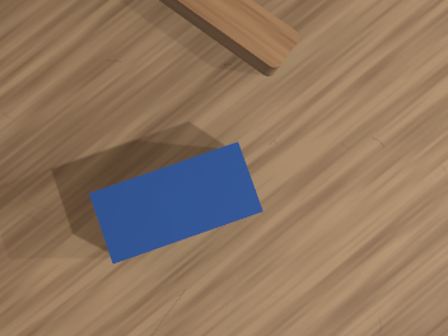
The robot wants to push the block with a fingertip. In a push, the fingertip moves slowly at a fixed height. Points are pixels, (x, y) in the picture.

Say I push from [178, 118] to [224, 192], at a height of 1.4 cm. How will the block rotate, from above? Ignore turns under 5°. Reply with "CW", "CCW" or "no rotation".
CW
